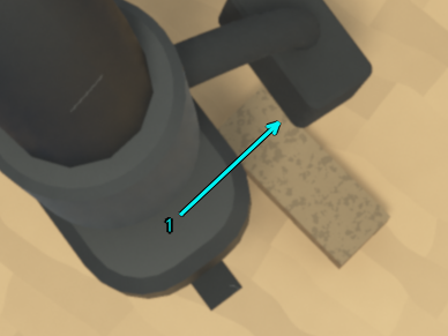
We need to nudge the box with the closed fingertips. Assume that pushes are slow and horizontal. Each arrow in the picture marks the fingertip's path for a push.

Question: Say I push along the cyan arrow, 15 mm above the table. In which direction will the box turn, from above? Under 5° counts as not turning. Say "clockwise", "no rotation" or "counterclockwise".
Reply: clockwise
